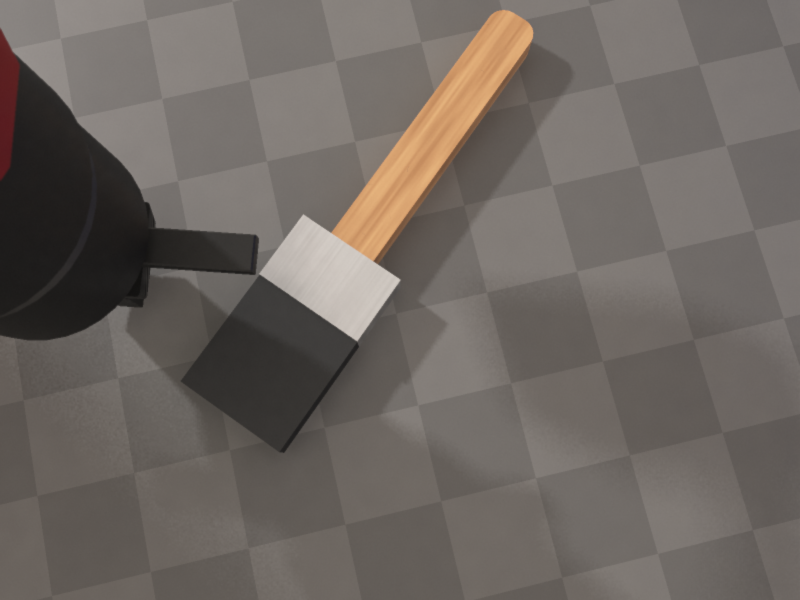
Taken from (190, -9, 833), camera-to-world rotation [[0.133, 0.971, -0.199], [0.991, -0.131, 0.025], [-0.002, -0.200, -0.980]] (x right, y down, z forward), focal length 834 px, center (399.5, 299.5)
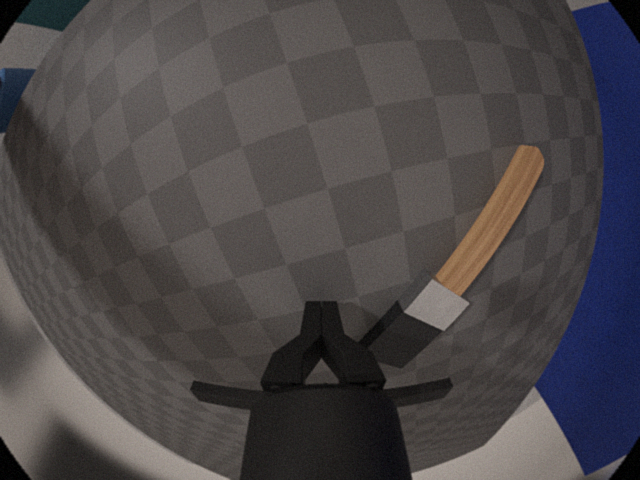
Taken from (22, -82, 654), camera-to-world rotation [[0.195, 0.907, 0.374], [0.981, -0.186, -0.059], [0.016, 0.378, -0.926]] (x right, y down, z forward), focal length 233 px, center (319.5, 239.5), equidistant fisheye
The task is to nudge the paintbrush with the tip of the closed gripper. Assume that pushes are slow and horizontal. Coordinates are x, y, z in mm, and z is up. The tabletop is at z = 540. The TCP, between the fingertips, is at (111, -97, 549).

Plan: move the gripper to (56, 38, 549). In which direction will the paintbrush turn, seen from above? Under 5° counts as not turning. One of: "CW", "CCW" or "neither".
CW
